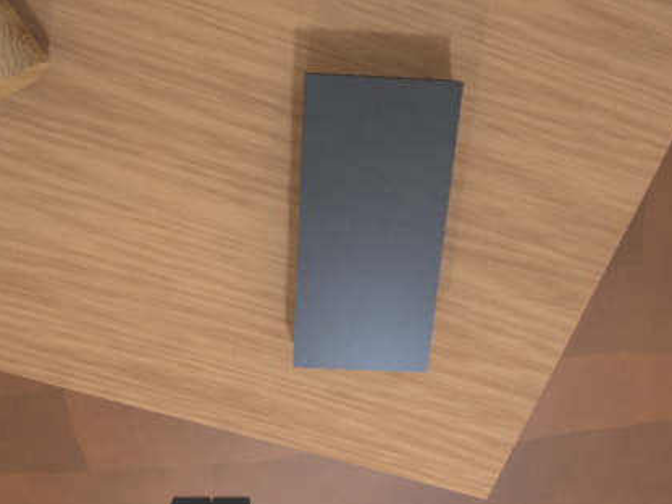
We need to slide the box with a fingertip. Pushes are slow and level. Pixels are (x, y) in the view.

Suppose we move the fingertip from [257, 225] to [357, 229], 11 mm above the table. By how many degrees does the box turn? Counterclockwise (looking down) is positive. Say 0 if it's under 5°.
0
